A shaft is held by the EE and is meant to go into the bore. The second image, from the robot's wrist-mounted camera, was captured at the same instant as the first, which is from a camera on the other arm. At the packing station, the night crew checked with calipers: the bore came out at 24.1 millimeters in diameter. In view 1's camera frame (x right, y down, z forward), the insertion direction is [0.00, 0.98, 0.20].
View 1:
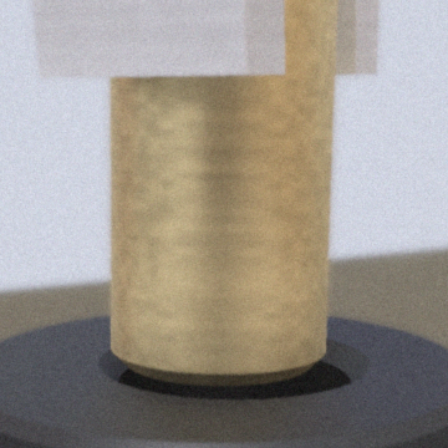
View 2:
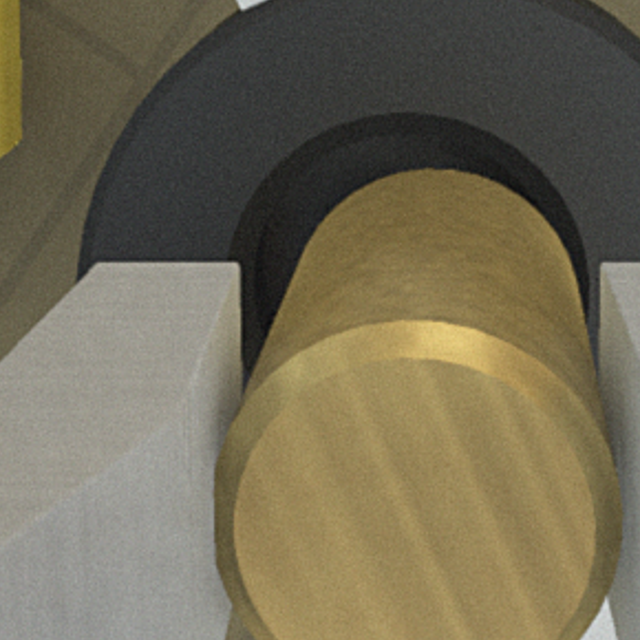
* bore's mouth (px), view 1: [234, 359]
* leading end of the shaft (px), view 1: [218, 361]
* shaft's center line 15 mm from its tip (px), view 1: [220, 214]
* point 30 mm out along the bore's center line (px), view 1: [235, 63]
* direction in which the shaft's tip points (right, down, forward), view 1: [-0.01, 0.98, 0.19]
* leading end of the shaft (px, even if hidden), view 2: [435, 305]
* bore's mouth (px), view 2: [406, 292]
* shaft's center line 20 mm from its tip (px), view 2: [427, 383]
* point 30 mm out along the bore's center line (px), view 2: [394, 421]
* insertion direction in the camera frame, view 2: [0.04, -0.17, 0.98]
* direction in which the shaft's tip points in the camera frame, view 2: [0.05, -0.16, 0.99]
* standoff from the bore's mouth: 0.3 mm
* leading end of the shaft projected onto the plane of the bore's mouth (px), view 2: [435, 303]
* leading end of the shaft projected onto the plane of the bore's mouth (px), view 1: [218, 364]
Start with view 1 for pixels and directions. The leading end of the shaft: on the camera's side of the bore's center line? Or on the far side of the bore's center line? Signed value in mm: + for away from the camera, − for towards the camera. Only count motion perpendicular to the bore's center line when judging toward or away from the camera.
-1.7
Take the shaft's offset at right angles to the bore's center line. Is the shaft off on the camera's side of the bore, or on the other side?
the camera's side
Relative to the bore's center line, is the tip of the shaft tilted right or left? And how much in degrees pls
1 degree left
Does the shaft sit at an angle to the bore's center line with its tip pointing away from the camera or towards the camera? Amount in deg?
1 degree towards
